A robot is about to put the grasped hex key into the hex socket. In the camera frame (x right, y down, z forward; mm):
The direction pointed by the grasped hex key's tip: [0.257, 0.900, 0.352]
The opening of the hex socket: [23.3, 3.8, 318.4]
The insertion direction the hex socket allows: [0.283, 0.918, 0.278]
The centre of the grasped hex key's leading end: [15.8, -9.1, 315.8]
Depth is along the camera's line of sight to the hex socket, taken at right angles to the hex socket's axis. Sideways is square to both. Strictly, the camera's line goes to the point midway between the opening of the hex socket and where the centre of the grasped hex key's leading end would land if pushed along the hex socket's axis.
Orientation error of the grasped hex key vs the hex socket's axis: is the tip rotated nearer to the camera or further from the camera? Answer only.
Further
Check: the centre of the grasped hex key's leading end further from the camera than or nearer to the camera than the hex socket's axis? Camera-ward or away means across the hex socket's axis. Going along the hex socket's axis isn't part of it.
Further
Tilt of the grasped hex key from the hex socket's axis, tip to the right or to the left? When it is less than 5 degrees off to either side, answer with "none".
none
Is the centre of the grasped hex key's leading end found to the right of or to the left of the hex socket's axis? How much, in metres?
0.0035 m left
